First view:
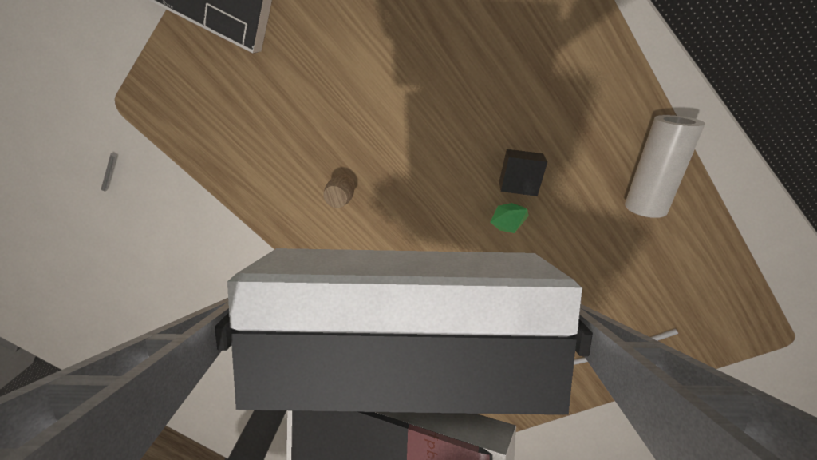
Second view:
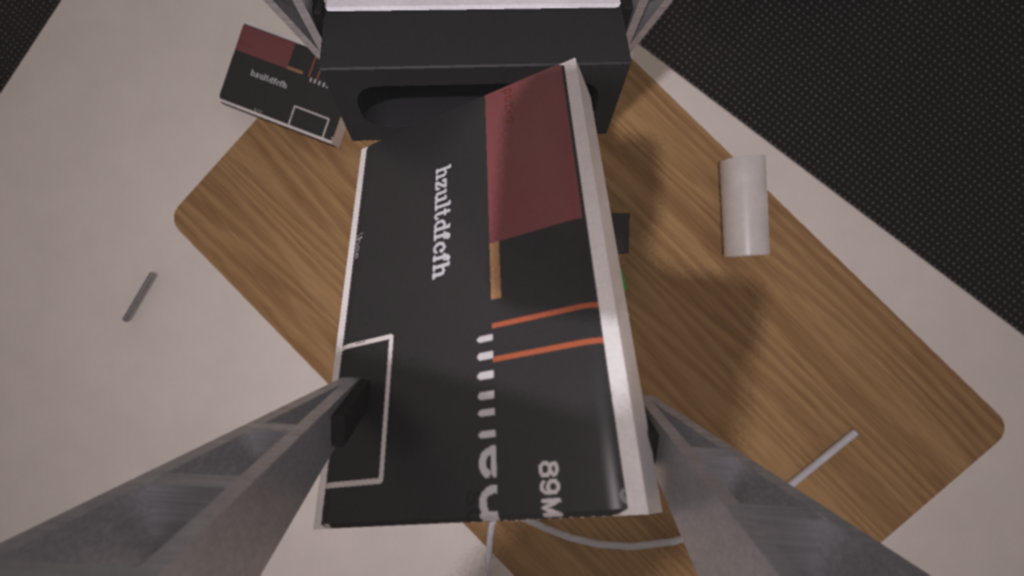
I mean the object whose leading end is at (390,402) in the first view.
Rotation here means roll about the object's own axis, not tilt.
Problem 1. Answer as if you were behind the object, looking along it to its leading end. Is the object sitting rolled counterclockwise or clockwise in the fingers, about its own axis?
counterclockwise
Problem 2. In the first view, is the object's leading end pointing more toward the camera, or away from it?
toward
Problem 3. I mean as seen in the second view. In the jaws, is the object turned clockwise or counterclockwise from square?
counterclockwise
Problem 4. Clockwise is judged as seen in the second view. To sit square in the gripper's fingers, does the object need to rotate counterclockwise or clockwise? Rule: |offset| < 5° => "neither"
clockwise
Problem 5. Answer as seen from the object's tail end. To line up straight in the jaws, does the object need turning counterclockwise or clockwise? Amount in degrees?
clockwise, 28°
